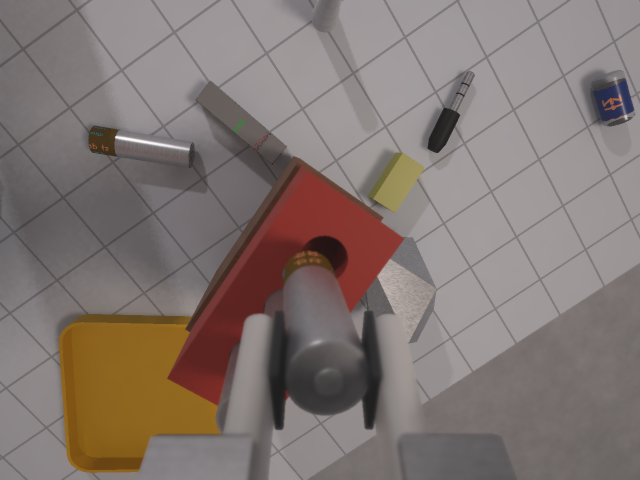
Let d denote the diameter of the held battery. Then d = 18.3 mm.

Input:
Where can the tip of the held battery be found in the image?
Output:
(308, 274)

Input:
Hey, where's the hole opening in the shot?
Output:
(323, 259)

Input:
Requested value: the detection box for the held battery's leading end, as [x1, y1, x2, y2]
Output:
[282, 250, 333, 298]

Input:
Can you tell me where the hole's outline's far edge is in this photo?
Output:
(330, 282)

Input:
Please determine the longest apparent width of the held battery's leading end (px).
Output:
50 px

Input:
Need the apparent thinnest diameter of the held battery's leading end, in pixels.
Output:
47 px

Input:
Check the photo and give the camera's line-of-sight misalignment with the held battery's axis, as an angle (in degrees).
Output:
20°

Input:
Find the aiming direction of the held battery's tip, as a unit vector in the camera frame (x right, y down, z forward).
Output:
[-0.09, -0.26, 0.96]

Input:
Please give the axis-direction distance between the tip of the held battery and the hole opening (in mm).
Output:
11.2 mm

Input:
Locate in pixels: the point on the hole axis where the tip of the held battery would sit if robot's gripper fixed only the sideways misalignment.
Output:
(326, 267)

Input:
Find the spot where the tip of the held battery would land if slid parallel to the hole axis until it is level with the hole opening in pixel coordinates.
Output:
(306, 266)

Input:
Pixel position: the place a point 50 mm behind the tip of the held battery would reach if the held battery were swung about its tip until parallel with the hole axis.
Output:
(321, 335)

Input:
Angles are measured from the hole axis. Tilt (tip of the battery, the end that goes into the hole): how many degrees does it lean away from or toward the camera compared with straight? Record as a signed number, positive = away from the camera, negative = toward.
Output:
-3°

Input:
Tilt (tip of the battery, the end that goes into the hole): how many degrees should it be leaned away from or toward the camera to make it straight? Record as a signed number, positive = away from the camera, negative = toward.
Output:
3°
